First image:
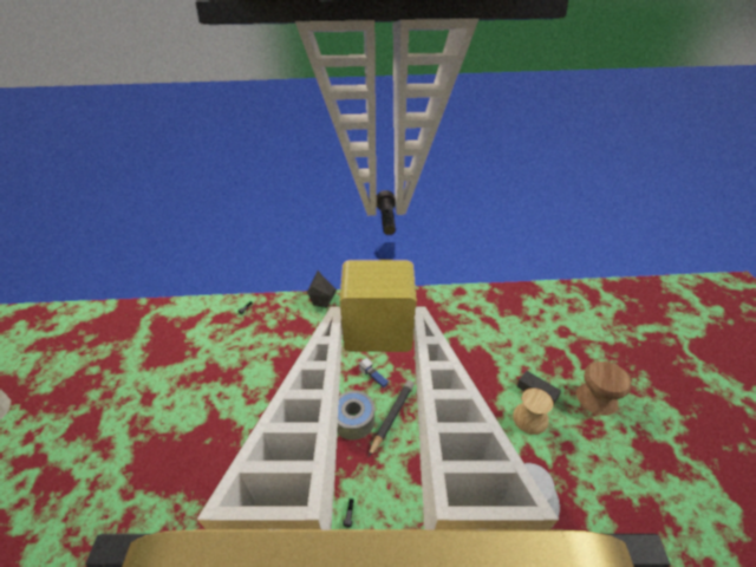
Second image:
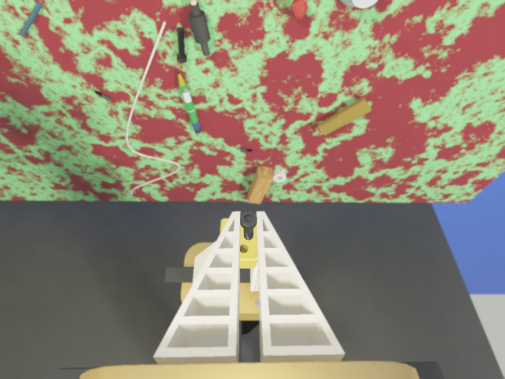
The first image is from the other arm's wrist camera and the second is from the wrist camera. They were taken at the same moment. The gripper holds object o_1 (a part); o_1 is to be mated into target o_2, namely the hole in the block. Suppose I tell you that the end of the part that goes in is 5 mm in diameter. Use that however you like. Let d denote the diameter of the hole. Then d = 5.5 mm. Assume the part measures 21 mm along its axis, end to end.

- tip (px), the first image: [389, 230]
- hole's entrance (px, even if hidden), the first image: [385, 274]
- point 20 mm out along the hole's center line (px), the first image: [384, 235]
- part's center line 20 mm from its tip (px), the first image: [385, 198]
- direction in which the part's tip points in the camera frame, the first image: [0.06, 0.70, -0.71]
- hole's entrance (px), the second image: [243, 248]
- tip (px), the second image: [248, 235]
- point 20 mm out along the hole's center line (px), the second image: [245, 235]
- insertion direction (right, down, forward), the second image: [-0.07, 0.51, 0.85]
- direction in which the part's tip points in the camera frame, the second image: [-0.01, 0.52, 0.86]
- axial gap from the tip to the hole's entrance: 21 mm
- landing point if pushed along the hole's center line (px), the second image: [246, 250]
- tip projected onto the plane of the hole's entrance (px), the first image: [390, 272]

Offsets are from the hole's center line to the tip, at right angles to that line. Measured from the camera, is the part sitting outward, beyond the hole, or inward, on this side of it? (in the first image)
Inward

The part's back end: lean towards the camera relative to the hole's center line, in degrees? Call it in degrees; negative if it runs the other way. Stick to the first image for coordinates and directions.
0

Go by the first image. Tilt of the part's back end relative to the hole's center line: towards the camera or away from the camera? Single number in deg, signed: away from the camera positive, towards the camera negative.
0

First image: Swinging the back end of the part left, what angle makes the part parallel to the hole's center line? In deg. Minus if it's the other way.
-3

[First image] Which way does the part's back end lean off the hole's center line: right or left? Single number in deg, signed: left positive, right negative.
3
